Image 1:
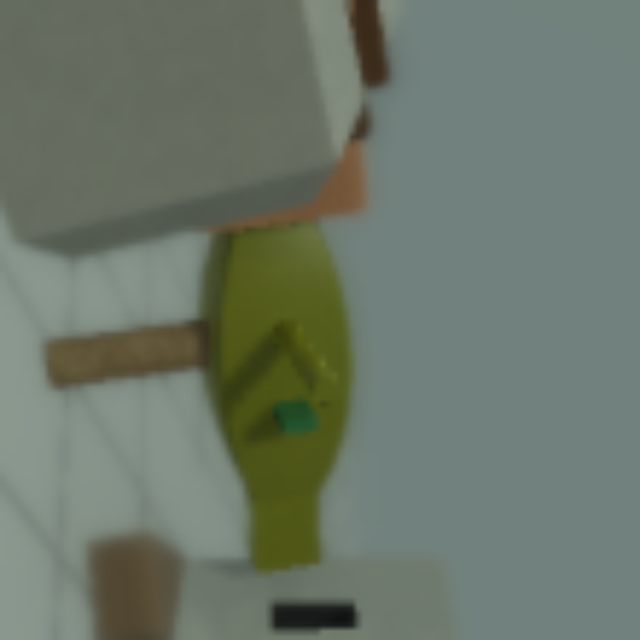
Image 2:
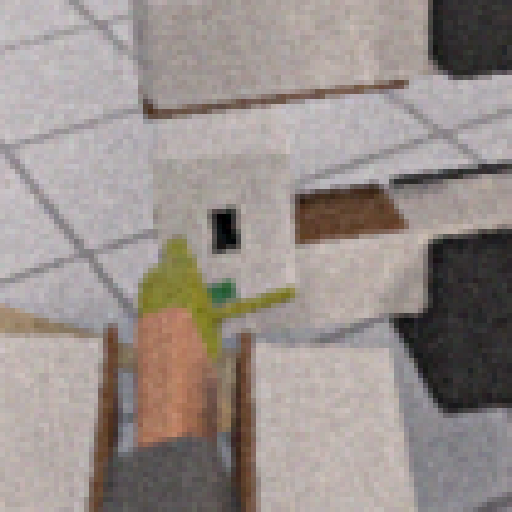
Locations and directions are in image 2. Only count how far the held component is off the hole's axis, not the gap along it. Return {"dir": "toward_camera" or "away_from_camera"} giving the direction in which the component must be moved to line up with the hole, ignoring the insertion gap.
{"dir": "toward_camera"}
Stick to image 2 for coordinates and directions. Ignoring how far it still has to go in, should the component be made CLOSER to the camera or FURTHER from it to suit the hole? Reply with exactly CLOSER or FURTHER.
CLOSER
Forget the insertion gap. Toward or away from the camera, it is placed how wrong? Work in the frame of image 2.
Too far away from the camera
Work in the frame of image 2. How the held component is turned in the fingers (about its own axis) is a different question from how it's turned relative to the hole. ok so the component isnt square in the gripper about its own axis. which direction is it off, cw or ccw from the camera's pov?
ccw
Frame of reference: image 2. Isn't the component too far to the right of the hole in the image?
No
